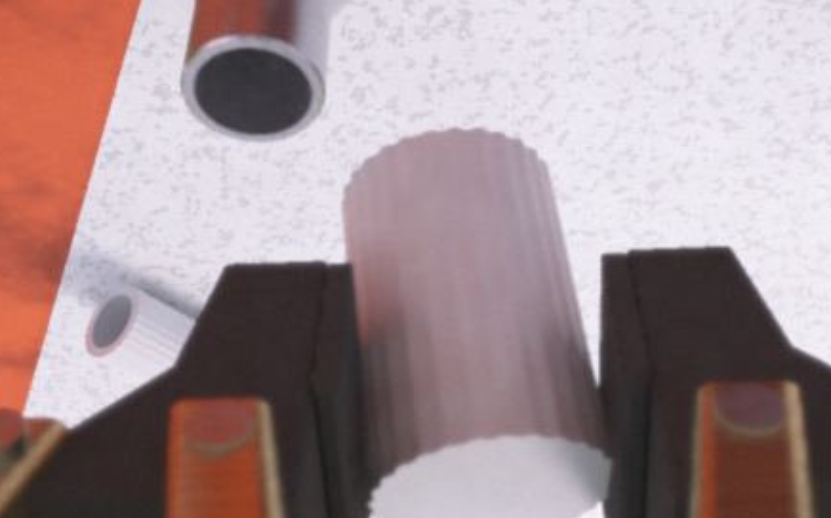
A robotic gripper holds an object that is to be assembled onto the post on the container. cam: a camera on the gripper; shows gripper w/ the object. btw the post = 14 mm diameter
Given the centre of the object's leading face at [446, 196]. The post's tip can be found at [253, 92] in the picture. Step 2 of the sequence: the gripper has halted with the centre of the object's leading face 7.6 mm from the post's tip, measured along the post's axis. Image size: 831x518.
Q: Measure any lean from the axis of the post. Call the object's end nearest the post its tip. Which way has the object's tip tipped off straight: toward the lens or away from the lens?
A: Toward the lens, by 5°.

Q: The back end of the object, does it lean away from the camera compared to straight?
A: Yes

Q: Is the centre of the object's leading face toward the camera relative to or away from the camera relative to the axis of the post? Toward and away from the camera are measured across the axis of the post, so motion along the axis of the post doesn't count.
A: away

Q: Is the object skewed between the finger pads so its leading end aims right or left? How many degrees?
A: left, 6°

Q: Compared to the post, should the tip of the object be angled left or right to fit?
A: Right.

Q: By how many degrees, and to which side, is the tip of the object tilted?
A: 7° to the left

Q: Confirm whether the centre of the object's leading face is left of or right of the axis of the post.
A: right

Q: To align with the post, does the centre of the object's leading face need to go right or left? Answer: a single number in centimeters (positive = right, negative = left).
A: -1.9

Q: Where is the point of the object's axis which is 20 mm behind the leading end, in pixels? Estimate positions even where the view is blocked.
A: [475, 378]

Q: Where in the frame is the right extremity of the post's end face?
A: [325, 97]

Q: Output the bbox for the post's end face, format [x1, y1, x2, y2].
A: [180, 37, 325, 144]

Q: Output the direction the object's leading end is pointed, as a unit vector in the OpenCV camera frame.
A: [-0.11, -0.78, 0.61]

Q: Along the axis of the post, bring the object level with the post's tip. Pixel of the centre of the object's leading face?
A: [445, 140]

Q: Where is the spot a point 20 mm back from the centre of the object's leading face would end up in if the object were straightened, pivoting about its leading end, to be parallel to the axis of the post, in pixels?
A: [449, 367]
